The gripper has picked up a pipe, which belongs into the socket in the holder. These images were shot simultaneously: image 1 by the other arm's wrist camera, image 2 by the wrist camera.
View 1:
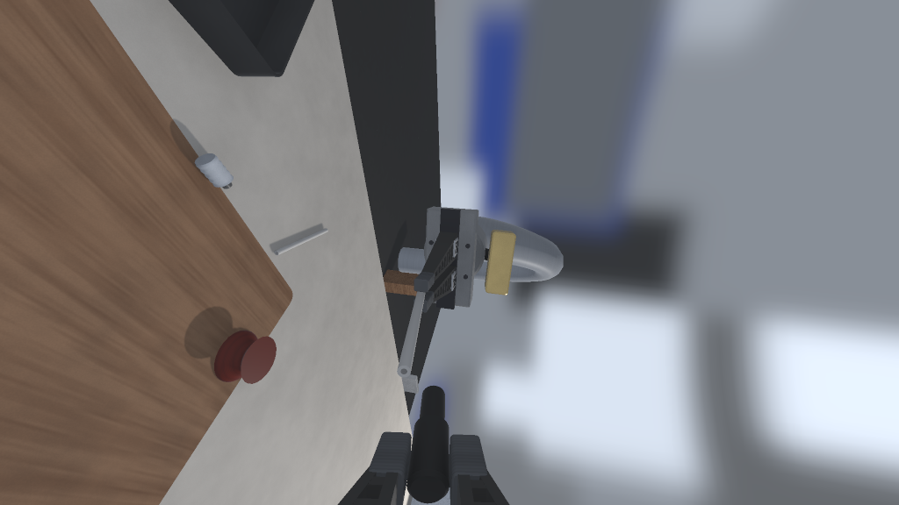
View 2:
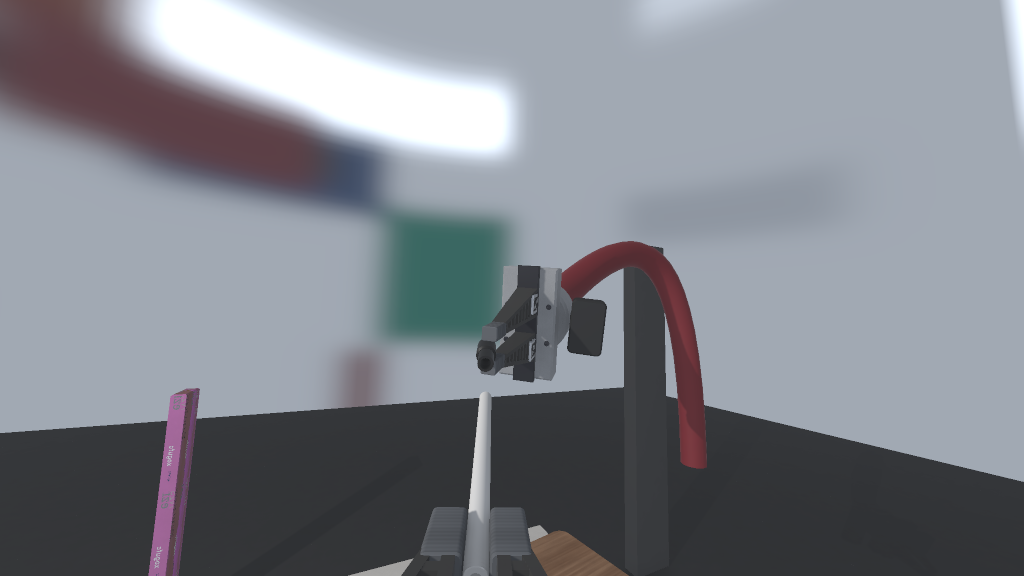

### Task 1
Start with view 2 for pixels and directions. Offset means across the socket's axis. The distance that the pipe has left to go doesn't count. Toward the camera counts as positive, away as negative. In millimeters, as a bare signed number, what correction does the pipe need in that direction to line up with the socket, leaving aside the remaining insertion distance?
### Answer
14
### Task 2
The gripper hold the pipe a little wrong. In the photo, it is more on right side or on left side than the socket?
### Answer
Right side
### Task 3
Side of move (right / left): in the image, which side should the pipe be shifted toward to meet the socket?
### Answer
Left
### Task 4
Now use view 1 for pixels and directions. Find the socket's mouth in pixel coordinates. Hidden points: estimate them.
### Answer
(433, 395)
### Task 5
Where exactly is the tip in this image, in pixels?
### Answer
(403, 371)
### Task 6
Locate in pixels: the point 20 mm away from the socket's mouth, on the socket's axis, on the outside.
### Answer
(435, 365)
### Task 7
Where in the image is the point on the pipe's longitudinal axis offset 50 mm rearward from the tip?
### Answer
(415, 320)
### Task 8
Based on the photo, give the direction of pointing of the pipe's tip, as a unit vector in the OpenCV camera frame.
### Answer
[0.01, 0.24, -0.97]
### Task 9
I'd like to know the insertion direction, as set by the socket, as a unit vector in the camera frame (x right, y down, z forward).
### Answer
[0.01, 0.24, -0.97]
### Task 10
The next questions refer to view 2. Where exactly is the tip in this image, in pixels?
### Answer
(485, 397)
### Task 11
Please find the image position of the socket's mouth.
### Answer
(485, 363)
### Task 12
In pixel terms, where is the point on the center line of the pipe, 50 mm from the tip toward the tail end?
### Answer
(482, 449)
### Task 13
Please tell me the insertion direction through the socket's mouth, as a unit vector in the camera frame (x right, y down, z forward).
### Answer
[-0.05, -0.09, 0.99]
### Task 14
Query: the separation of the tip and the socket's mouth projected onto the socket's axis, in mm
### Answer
14 mm
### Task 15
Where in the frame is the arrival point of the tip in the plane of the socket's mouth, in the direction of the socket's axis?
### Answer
(486, 387)
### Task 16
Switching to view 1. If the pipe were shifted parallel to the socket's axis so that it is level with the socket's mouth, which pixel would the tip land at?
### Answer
(399, 392)
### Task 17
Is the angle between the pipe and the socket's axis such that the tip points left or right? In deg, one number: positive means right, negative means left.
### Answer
0
